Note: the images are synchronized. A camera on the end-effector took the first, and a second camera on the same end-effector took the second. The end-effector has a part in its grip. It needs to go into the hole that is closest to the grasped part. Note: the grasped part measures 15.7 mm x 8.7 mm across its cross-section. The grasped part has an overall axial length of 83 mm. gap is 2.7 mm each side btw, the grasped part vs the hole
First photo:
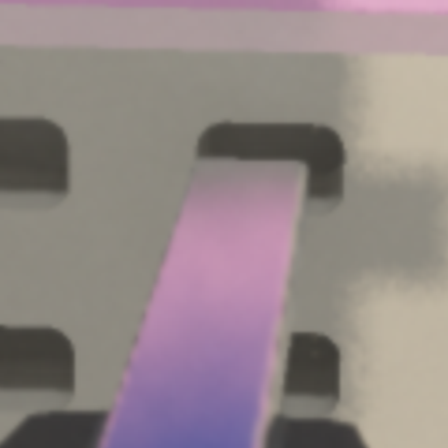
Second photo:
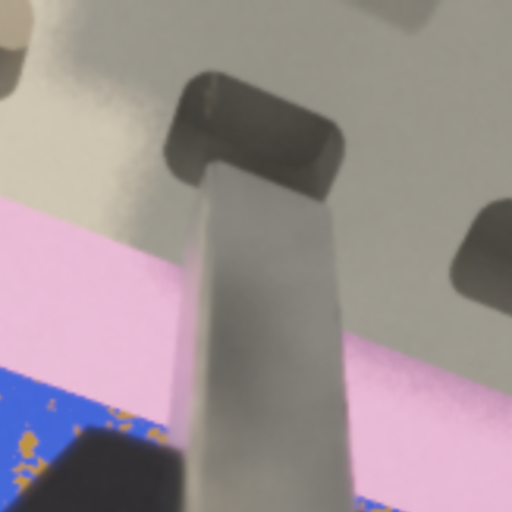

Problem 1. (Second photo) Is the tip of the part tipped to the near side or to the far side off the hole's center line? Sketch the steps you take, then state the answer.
Tip at [259, 215]
50 mm back along its center line: [258, 447]
If it were straight, that would be at [242, 459]
The difference has a component of 13.2 px to the near side
At about 9.3 px/mm, that's 13.2 / 9.3 = 1.4 mm
Its rear end leans asin(1.4 / 50) = 2° that way, so its tip points to the far side
=> Far side

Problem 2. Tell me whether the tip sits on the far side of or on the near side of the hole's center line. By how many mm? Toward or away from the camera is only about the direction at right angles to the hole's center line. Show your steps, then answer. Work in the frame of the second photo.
The second photo: tip at [259, 215], hole at [254, 151]
The first photo: tip at [250, 188], hole at [270, 169]
Let g be the gap along the axis, d the offset away from the second photo's camera, and s the offset to the right in the second photo
s ≈ 1.2 mm
In the second photo it looks 6.9 mm out along the axis: 0.38 g + 0.92 d - 0.01 s = 6.9
In the first photo it looks 2.9 mm out along the axis: 0.36 g - 0.83 d + 0.42 s = 2.9
Solving: g = 12.3 mm, d = 2.4 mm
=> 2.4 mm to the far side

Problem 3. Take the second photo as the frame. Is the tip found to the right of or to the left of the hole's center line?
Right
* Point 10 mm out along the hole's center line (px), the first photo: [265, 196]
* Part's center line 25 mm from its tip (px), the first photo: [230, 271]
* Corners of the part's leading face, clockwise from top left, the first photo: [197, 161], [304, 164], [303, 214], [197, 211]
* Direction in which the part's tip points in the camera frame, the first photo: [0.02, -0.29, 0.96]
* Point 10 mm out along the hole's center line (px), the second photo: [251, 186]
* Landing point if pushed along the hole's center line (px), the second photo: [262, 171]
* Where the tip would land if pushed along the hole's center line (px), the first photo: [257, 156]

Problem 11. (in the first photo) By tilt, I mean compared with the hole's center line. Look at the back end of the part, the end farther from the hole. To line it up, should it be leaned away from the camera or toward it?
Toward it
